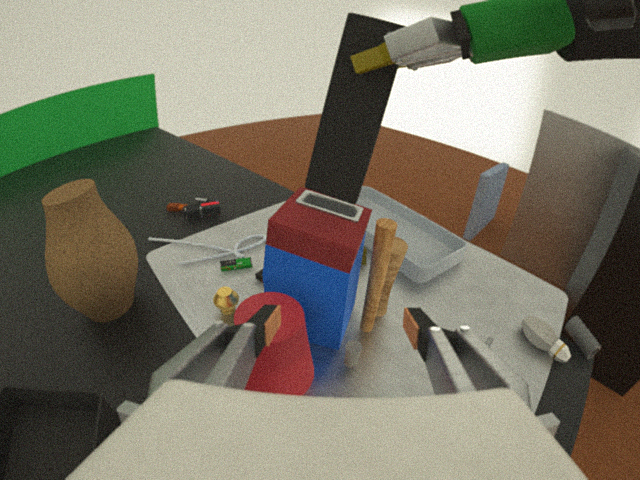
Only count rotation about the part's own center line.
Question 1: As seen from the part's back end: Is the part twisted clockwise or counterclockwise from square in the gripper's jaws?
Counterclockwise
